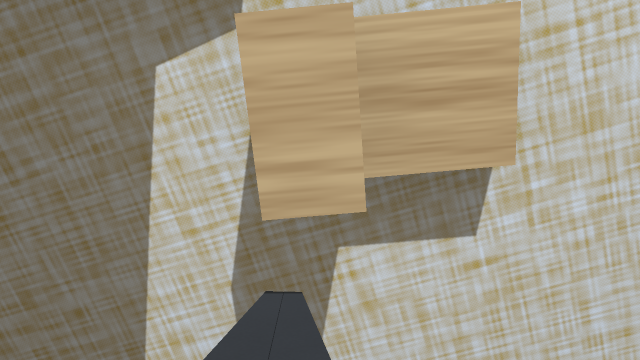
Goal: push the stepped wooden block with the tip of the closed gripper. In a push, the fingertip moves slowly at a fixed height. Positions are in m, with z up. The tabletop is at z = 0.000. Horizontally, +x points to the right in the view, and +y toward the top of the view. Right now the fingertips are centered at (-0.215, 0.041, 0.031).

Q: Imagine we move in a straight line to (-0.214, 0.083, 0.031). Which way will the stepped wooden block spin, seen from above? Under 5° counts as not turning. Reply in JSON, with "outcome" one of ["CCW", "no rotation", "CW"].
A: {"outcome": "CW"}

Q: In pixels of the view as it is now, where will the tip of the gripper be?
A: (284, 177)

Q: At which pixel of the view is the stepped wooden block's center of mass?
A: (357, 102)

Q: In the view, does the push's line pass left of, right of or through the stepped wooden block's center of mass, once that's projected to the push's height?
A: Left of it

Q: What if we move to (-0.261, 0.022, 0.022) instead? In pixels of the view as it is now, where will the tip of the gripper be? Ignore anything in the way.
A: (161, 332)

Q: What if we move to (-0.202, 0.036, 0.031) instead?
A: (323, 315)

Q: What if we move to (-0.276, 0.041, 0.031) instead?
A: (98, 302)
